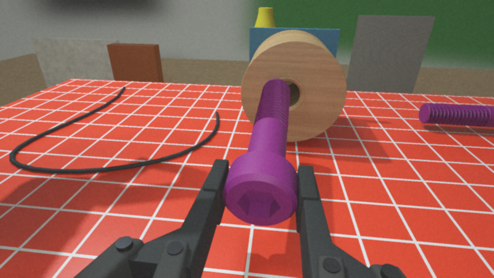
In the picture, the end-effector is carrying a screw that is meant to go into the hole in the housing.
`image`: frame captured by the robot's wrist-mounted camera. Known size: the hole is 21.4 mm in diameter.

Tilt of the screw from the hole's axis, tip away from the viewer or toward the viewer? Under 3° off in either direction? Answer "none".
Toward
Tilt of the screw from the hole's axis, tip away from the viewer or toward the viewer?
Toward
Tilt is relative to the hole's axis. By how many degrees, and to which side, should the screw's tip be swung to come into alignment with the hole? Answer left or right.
2 degrees, left
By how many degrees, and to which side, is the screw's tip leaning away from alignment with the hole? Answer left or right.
2 degrees, right
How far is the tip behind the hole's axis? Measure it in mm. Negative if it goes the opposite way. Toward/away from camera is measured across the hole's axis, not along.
-8
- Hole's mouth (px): (285, 95)
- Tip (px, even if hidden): (276, 90)
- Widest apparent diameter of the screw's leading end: 26 px
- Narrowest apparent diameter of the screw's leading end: 23 px
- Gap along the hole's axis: 14 mm
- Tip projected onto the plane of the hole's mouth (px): (276, 85)
